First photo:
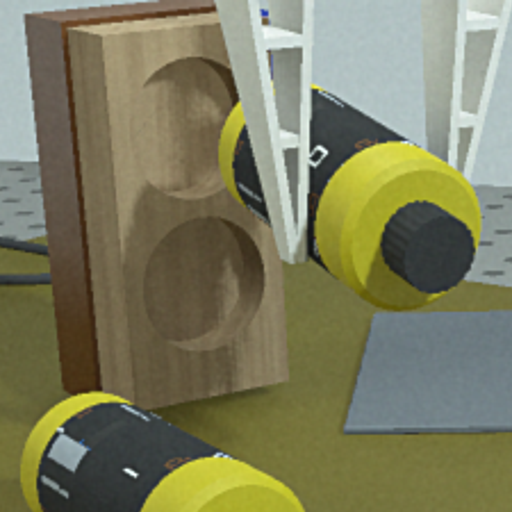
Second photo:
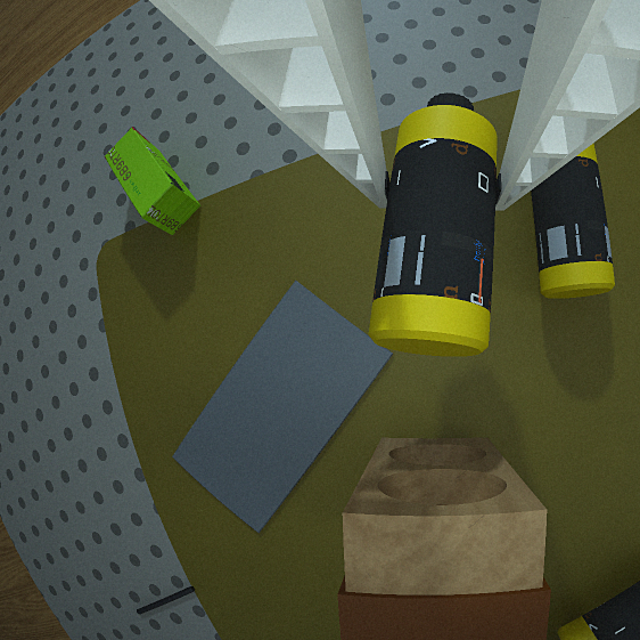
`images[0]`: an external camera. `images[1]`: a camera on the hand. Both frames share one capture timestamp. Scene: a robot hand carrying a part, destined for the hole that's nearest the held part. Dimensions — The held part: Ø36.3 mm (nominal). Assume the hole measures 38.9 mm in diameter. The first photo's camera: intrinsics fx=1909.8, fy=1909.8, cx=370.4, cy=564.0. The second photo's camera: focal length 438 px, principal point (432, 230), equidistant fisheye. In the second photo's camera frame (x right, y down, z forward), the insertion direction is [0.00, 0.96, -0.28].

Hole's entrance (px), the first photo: (193, 128)
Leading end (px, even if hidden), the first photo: (280, 146)
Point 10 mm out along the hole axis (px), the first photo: (209, 133)
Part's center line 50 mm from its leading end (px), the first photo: (362, 202)
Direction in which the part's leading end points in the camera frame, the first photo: [-0.43, -0.44, 0.79]
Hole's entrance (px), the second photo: (442, 484)
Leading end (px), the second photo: (427, 348)
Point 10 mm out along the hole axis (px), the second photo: (442, 453)
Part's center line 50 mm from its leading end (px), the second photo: (441, 200)
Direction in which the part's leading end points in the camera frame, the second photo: [-0.09, 0.91, -0.40]
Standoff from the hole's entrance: 42.6 mm
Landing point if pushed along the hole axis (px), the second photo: (427, 484)
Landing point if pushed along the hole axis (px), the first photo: (207, 126)
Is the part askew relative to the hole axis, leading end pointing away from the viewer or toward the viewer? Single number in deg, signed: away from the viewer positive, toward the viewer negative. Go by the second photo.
-7.5
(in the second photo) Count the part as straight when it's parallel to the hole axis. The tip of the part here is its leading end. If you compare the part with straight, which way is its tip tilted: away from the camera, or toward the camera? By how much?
Toward the camera, 7.5 degrees
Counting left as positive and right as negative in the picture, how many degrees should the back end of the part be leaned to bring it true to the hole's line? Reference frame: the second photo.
5.1°
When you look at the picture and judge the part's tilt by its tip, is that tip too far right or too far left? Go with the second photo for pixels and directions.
The tip is too far left.
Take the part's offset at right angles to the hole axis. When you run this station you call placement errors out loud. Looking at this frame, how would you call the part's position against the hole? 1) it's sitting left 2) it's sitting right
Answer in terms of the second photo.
1
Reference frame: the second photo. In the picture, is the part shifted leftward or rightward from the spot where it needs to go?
It's shifted leftward.
